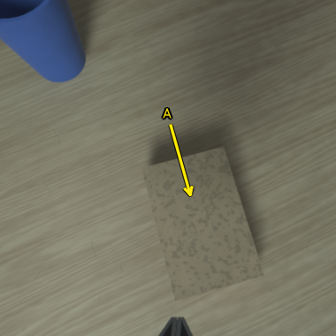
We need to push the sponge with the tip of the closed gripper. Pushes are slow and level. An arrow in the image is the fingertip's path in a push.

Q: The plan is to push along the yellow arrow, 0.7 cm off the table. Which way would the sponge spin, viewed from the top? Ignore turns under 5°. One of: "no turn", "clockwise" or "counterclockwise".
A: no turn
